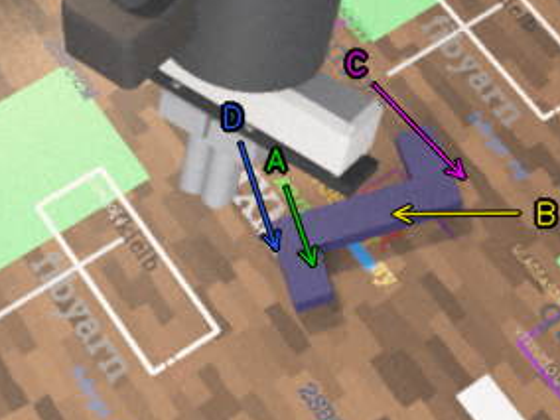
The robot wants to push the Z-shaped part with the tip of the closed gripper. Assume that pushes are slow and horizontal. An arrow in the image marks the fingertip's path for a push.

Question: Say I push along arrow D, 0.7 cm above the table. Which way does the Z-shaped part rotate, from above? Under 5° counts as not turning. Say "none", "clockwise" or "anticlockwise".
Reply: anticlockwise
